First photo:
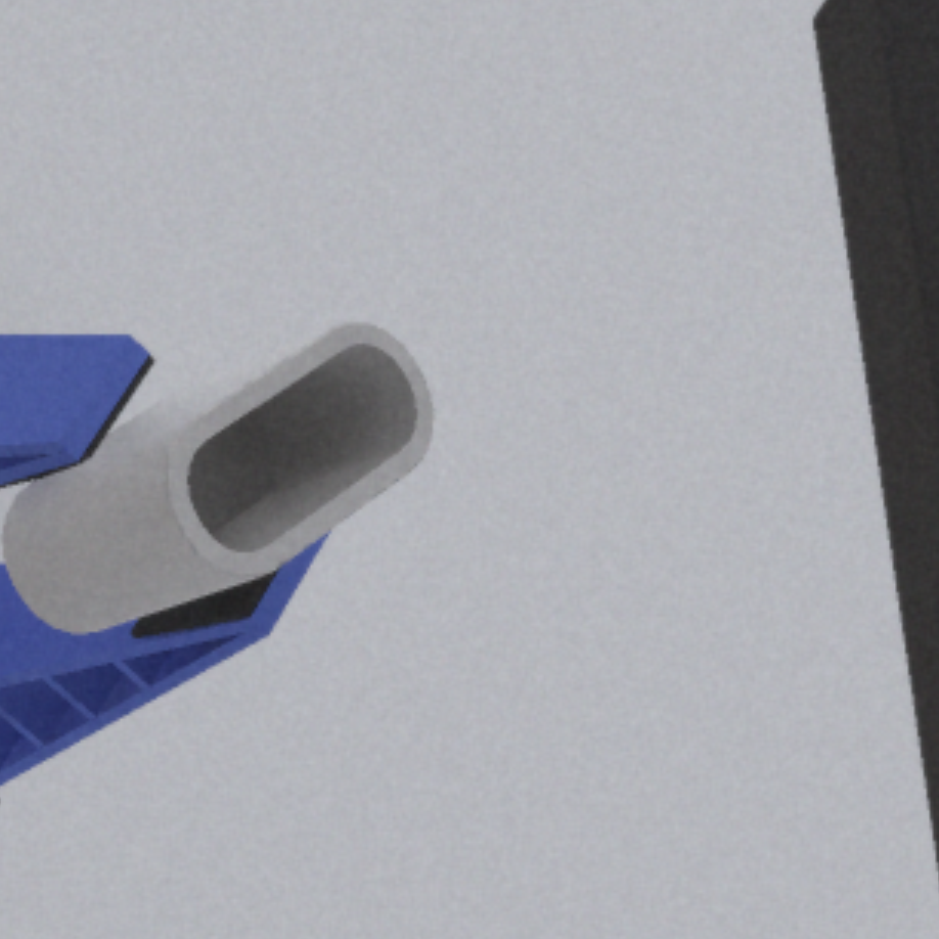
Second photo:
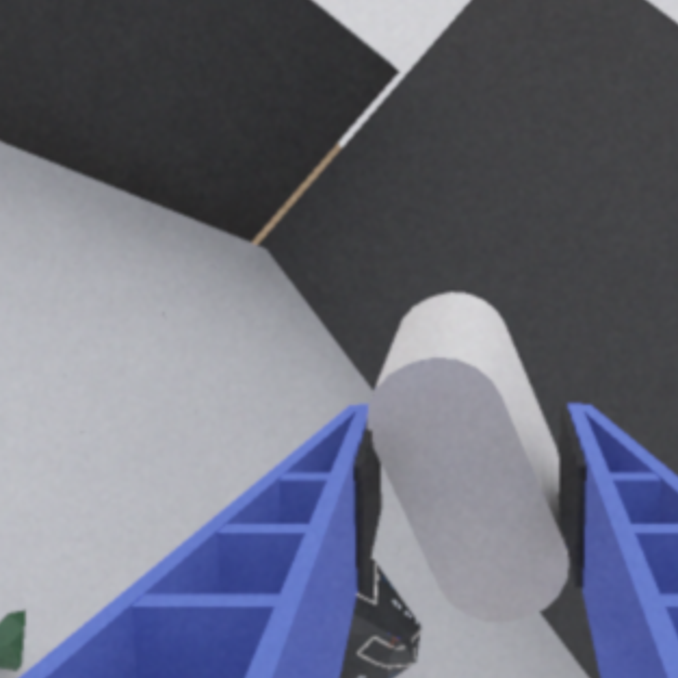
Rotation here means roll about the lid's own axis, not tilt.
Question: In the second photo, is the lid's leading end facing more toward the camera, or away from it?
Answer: away
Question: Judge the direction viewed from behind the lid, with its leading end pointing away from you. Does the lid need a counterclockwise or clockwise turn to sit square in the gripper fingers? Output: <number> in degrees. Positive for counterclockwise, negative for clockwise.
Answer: -22
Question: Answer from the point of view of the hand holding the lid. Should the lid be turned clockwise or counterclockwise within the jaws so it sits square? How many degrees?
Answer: clockwise, 22 deg
